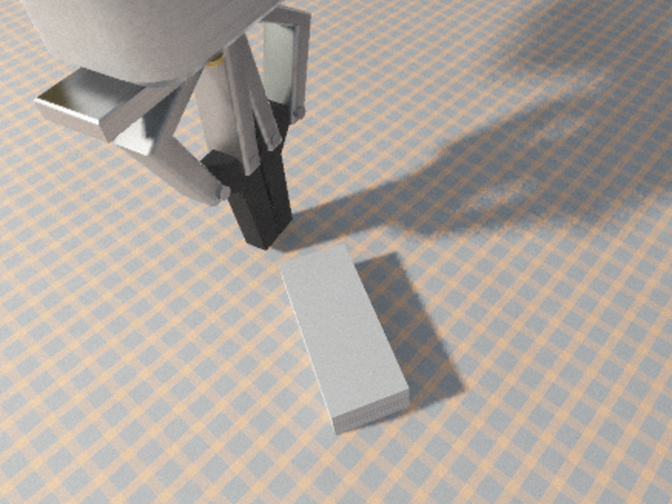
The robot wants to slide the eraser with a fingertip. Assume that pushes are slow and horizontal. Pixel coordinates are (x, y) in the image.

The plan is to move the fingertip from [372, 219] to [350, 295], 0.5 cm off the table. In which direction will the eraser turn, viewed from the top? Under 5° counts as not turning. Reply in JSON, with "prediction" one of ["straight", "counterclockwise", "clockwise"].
{"prediction": "counterclockwise"}
